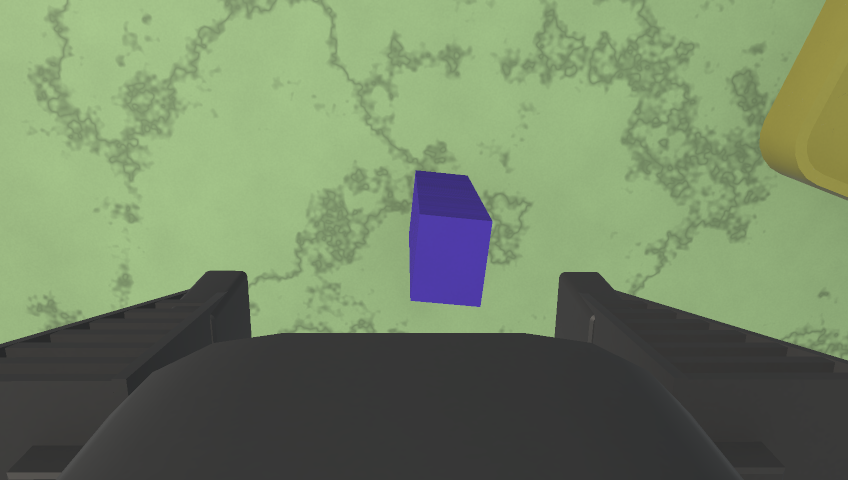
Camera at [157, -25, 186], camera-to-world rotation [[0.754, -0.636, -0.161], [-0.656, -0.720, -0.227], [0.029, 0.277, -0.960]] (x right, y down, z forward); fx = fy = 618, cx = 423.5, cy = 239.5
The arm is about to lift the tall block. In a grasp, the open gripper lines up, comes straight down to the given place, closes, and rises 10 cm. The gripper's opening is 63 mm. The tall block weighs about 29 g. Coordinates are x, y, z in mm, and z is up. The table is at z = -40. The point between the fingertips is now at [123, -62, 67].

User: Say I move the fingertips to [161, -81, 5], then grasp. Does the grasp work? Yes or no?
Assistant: No

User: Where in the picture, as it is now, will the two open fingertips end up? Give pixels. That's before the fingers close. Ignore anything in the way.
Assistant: [434, 199] and [642, 201]

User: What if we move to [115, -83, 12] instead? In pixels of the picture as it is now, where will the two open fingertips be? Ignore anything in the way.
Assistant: [325, 308] and [533, 308]

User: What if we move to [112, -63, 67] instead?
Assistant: [214, 350] and [514, 350]

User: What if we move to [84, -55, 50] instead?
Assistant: [127, 368] and [392, 368]

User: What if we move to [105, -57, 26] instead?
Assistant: [225, 283] and [456, 284]

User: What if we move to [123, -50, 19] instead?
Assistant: [259, 215] and [487, 217]

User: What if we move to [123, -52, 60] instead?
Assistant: [223, 270] and [519, 271]

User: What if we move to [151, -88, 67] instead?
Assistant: [431, 319] and [730, 319]
